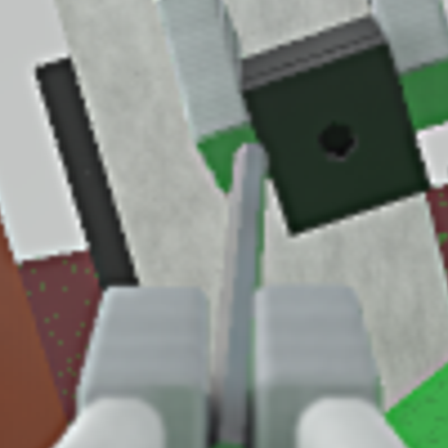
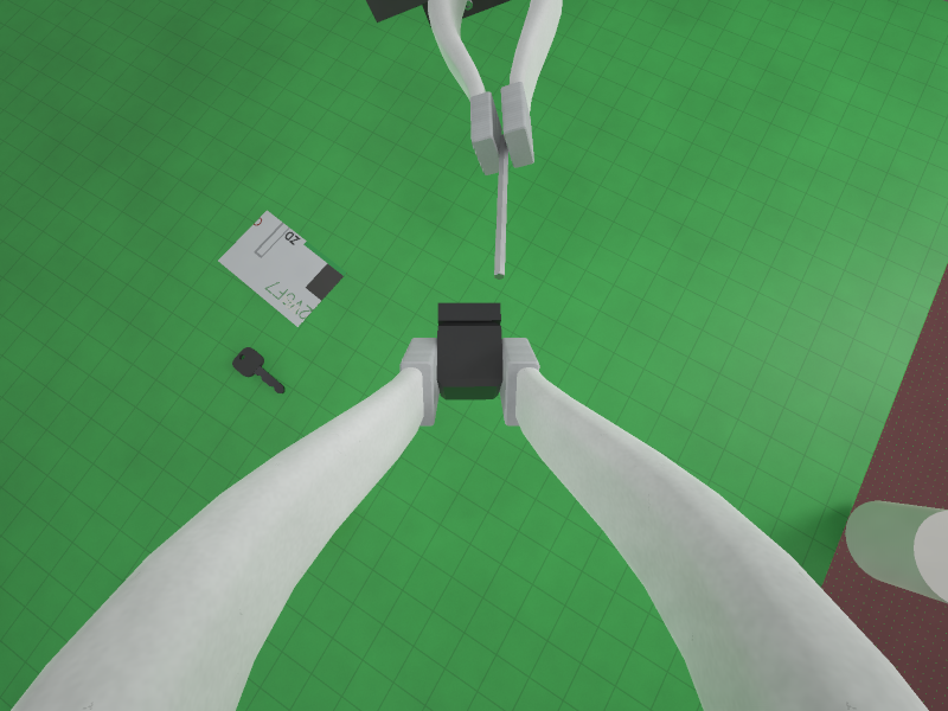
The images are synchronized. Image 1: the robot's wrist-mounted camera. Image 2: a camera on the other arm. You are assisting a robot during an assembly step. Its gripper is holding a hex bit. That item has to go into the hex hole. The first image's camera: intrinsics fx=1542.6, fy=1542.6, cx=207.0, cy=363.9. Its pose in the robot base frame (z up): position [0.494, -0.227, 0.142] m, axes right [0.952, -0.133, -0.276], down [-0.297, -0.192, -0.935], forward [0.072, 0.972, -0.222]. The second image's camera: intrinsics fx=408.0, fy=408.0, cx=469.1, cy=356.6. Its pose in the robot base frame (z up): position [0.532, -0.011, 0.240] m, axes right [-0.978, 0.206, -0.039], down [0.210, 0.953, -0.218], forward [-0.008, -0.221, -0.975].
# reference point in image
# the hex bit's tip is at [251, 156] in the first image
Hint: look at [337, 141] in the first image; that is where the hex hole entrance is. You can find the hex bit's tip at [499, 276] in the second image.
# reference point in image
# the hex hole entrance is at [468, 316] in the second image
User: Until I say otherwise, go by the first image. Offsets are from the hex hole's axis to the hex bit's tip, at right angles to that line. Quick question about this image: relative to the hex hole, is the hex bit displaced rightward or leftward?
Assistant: It's displaced leftward.
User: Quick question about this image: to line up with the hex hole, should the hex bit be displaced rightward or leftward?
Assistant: It should be displaced rightward.
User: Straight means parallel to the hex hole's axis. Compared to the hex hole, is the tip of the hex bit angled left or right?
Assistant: Right.
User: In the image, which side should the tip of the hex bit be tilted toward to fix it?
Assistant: Left
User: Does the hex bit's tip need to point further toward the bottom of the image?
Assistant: Yes
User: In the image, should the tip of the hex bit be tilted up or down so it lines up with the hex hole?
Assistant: down
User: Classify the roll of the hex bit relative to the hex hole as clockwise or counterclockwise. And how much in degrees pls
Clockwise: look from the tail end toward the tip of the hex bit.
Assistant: Hard to tell from this view: somewhere between 14° clockwise and 21° counterclockwise. A closer look or another angle would help.
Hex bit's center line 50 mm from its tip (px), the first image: [234, 372]
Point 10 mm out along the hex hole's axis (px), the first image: [343, 161]
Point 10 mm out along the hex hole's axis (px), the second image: [468, 287]
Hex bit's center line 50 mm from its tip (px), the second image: [503, 162]
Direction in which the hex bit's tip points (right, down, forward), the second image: [-0.06, 0.90, -0.43]
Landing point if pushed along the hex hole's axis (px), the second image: [500, 310]
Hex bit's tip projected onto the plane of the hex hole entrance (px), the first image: [250, 134]
